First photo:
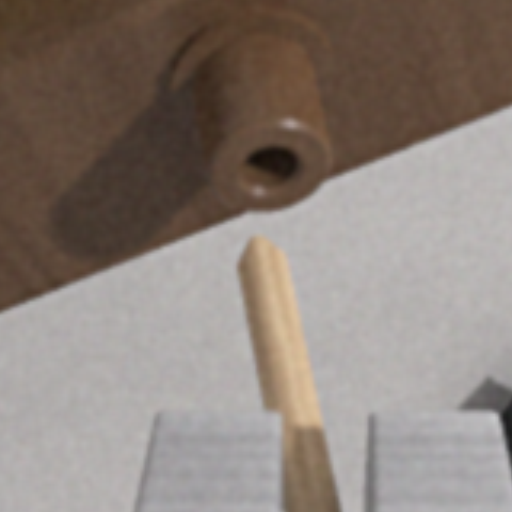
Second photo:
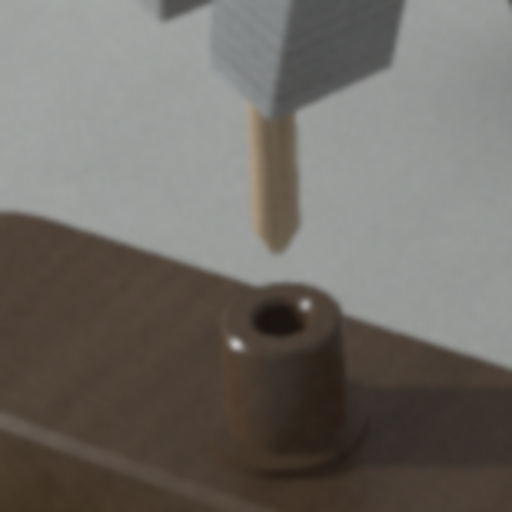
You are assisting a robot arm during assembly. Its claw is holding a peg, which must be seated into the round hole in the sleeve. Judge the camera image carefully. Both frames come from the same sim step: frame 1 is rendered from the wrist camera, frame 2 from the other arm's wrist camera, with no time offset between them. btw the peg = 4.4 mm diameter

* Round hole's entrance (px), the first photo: (270, 171)
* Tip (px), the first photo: (257, 241)
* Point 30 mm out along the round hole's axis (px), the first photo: (322, 438)
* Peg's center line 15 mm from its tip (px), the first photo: (285, 380)
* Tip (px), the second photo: (277, 249)
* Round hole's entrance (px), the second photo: (281, 316)
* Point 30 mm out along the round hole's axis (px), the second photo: (265, 42)
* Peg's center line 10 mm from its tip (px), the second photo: (273, 155)
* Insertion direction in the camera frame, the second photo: [0.01, 0.91, 0.41]
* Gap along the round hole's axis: 9.7 mm
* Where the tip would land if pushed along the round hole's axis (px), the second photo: (282, 336)
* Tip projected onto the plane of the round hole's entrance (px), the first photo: (242, 160)
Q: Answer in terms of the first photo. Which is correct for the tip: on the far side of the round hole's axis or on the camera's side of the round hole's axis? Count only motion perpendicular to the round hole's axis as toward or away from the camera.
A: Camera's side
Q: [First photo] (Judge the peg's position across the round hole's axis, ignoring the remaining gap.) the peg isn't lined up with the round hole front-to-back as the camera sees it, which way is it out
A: forward, toward the camera
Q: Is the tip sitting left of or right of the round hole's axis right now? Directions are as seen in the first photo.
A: Left
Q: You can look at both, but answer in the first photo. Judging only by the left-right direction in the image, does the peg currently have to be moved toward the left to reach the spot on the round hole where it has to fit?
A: No
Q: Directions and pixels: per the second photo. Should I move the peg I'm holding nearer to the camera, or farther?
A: I should move it farther.
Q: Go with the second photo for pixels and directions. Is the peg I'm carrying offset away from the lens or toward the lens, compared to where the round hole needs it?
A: It's offset toward the lens.
